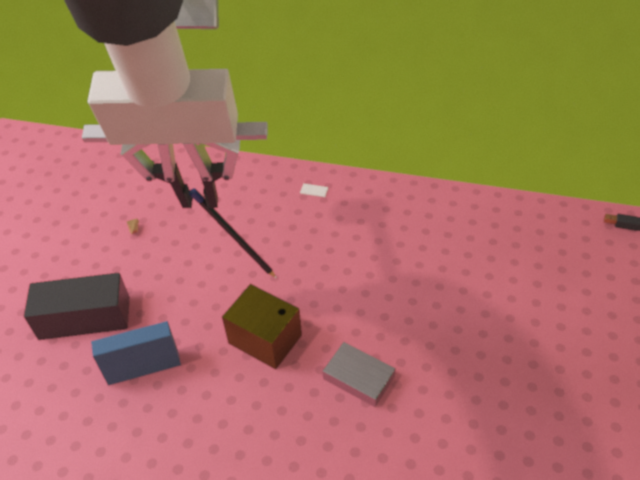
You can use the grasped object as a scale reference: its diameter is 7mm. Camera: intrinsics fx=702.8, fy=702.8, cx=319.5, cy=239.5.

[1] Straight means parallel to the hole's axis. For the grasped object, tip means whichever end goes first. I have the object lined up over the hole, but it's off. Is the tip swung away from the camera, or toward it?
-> Toward the camera.

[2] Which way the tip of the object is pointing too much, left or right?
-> It points too much to the right.

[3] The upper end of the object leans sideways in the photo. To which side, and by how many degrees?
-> Left, 27°

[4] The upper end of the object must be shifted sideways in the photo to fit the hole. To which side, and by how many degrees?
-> Right, 27°

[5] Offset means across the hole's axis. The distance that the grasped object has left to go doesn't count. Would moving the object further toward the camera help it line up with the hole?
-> Yes
